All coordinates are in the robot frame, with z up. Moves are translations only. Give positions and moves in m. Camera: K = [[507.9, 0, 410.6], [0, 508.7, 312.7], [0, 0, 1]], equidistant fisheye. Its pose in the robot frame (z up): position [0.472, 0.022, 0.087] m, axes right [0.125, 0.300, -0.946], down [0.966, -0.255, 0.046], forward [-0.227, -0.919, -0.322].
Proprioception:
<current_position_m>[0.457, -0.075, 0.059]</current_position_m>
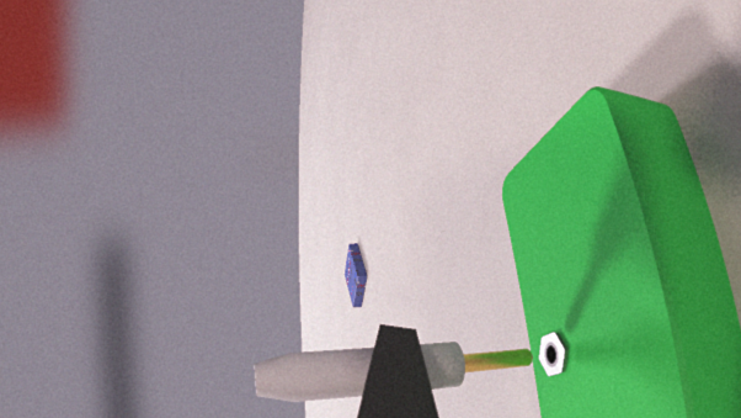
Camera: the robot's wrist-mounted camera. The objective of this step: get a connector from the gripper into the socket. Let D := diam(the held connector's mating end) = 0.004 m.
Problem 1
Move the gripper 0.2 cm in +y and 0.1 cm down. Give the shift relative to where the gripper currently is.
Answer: [0.000, 0.002, -0.001]
